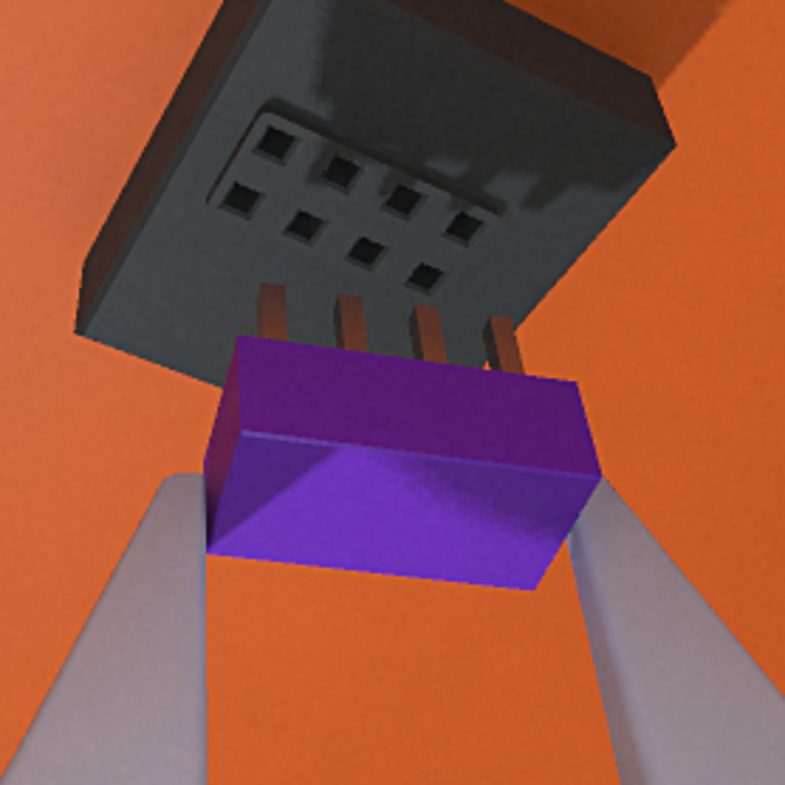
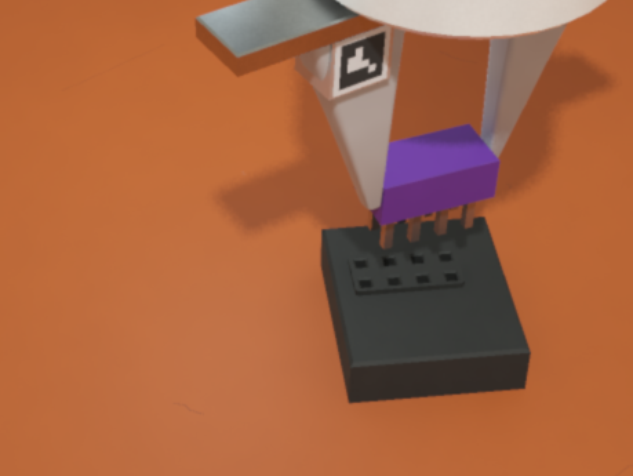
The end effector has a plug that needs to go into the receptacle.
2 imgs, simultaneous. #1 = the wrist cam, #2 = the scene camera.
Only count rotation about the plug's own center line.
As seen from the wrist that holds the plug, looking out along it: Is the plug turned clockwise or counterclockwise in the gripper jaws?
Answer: Clockwise
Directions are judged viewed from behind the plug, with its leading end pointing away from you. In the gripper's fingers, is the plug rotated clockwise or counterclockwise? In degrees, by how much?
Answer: 10° clockwise
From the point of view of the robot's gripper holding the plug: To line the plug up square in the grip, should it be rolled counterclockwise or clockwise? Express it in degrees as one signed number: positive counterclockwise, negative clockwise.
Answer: 10
